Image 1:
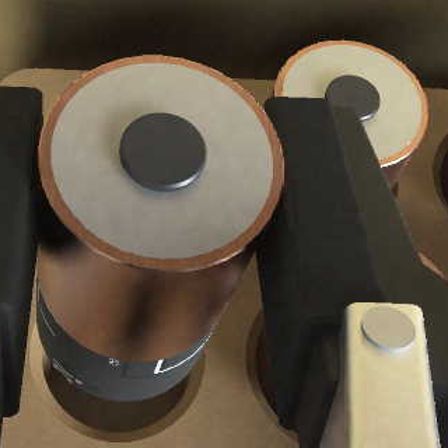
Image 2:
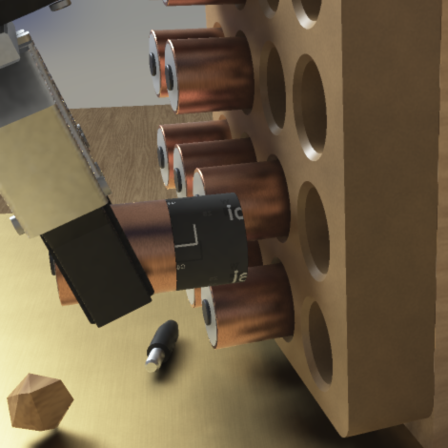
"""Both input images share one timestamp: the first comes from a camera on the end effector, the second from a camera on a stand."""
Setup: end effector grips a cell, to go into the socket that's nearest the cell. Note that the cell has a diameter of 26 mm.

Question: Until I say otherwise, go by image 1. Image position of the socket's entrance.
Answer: (117,351)
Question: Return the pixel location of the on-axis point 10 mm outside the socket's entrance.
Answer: (119,332)
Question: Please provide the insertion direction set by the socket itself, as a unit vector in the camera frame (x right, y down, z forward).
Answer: [0.00, 0.53, 0.85]
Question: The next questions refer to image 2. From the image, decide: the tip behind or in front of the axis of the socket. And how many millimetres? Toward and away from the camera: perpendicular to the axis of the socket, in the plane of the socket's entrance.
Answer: In front, 0.4 mm
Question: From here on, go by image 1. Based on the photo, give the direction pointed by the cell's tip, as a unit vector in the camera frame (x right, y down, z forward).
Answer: [-0.05, 0.53, 0.85]
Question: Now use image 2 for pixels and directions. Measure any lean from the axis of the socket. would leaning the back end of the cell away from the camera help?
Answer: no
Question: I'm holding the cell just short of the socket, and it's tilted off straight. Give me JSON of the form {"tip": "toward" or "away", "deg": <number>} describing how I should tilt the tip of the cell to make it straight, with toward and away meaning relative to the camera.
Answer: {"tip": "away", "deg": 2.6}
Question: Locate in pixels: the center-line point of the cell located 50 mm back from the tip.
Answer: (55,258)
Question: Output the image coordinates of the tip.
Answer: (239,237)
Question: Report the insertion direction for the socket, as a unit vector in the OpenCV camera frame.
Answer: [0.92, -0.13, 0.37]
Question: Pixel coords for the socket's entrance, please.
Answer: (312,231)
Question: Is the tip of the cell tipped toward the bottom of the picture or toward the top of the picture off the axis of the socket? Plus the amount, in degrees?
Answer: Down, 1.1°
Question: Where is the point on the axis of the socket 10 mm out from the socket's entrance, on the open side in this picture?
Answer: (280,236)
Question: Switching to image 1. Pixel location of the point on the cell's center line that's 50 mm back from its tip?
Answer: (162,154)
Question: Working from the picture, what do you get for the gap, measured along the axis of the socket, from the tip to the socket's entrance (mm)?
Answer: 22.2 mm
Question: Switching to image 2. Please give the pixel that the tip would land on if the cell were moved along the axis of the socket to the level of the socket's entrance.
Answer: (312,227)
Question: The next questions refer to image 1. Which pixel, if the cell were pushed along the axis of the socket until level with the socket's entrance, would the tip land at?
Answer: (117,359)
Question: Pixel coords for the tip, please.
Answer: (122,314)
